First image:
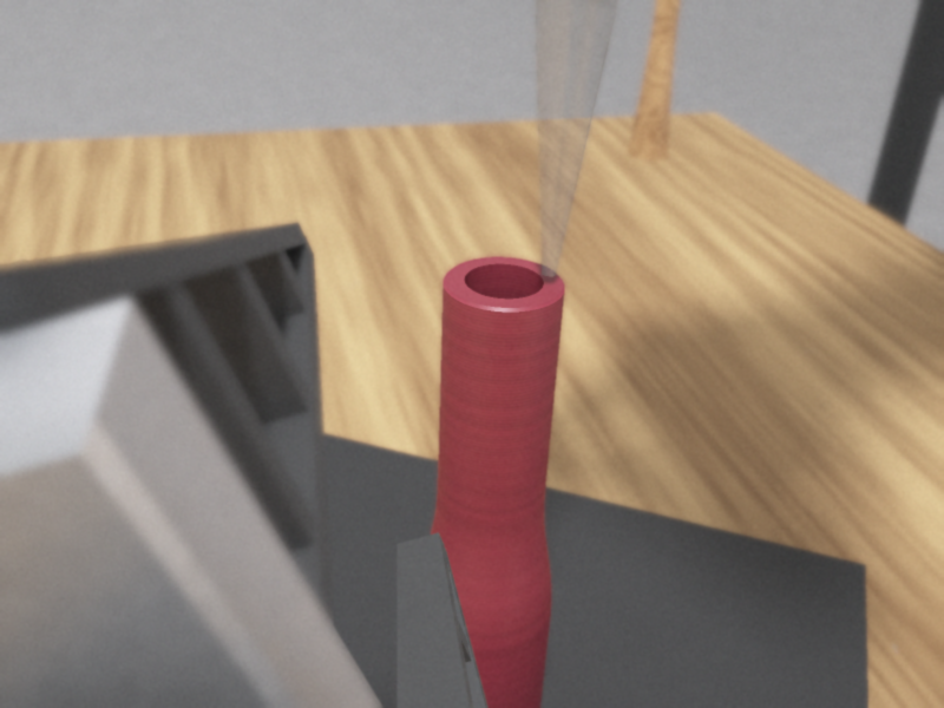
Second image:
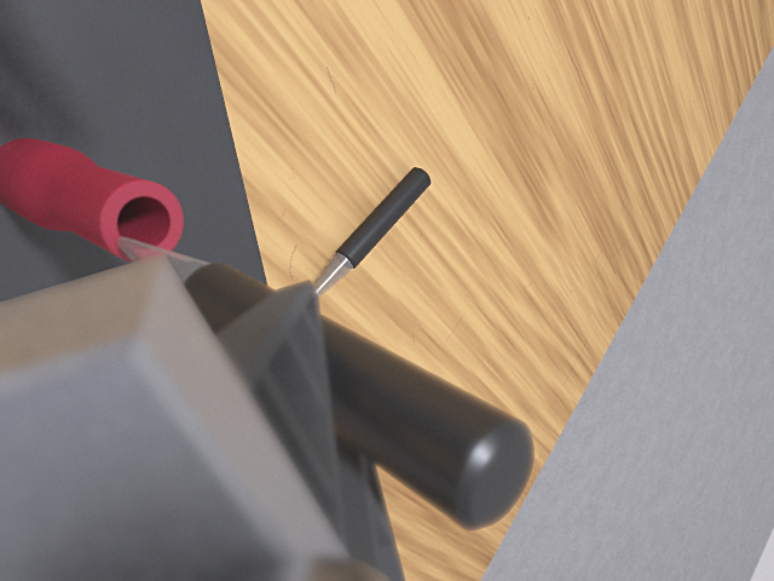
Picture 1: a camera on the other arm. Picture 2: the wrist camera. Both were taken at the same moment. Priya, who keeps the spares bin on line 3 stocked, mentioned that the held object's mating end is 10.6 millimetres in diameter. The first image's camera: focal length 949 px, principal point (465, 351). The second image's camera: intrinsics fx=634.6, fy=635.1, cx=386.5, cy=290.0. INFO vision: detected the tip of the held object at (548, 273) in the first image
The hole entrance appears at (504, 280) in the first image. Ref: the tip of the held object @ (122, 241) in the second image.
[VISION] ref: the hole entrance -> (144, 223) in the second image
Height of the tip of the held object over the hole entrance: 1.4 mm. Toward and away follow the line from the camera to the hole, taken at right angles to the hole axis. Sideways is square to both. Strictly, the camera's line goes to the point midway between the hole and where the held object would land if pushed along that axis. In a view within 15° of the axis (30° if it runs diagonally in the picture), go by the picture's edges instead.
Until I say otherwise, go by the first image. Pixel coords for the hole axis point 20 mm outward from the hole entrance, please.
(512, 143)
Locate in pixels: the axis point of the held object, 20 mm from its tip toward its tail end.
(563, 132)
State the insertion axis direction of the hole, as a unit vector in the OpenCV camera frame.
[-0.03, 0.86, 0.50]
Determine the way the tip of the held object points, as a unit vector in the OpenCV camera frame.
[-0.05, 0.89, 0.45]
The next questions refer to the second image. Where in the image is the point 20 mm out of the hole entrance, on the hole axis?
(186, 240)
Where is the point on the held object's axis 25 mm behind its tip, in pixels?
(177, 276)
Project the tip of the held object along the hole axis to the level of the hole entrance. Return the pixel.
(119, 240)
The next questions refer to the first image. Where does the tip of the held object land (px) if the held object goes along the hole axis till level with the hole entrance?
(548, 282)
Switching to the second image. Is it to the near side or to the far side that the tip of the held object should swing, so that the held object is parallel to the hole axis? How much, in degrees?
far side, 3°
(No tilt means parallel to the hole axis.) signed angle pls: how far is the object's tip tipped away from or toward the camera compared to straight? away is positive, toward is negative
-3°
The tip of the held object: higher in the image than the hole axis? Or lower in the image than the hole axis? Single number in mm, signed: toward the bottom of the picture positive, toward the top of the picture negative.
5.4
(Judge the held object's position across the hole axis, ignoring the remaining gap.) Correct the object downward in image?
No
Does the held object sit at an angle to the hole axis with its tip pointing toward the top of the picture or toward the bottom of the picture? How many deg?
up, 3°
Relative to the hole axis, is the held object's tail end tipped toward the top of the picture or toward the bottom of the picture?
down
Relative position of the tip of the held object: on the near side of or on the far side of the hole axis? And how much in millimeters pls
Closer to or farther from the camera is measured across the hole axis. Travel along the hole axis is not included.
near side, 3.0 mm
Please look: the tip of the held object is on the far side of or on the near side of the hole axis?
near side
